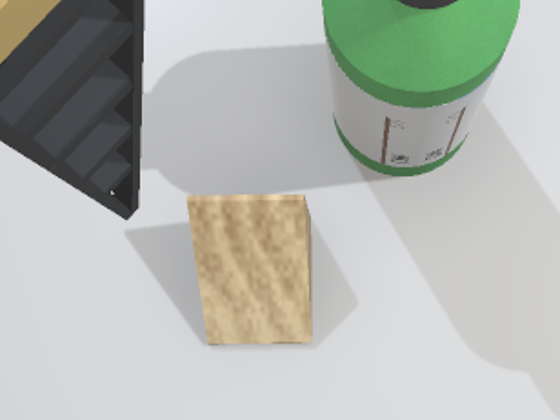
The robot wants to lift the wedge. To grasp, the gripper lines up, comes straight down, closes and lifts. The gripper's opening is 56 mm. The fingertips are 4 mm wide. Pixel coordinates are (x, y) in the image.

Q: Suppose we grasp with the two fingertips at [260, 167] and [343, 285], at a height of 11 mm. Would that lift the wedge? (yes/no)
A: no
